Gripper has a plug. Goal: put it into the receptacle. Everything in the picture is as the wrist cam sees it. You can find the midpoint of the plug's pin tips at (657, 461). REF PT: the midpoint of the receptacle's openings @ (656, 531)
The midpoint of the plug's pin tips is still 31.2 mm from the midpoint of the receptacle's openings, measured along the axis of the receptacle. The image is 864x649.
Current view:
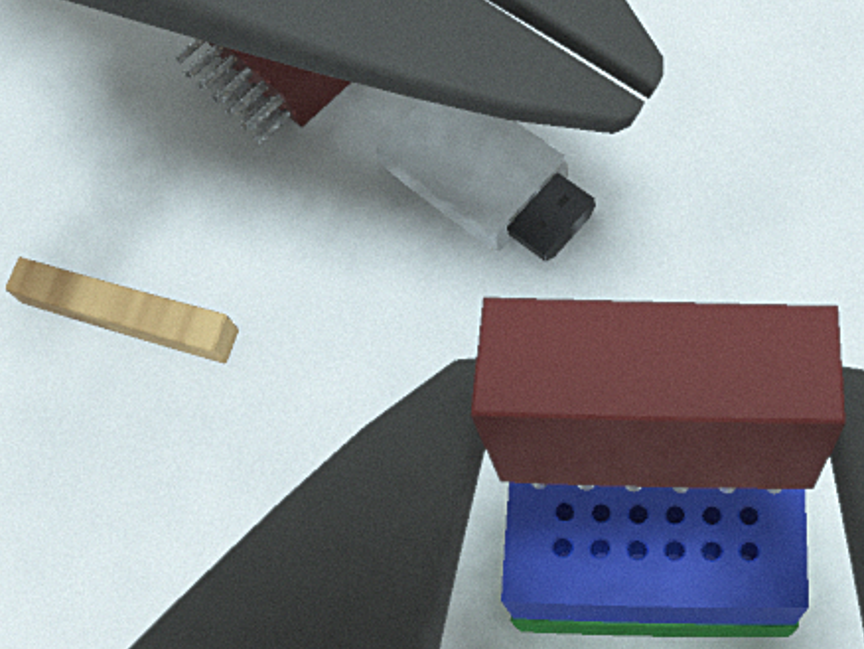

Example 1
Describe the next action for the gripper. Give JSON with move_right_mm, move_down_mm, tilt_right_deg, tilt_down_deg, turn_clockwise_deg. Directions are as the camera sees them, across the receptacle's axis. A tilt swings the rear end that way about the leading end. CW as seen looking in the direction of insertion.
{"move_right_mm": 0.0, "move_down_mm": -0.1, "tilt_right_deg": 0, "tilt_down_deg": 0, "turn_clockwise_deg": 0}
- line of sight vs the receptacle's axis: 15°
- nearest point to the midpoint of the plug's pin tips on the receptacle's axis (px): (657, 460)
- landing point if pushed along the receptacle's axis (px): (656, 532)
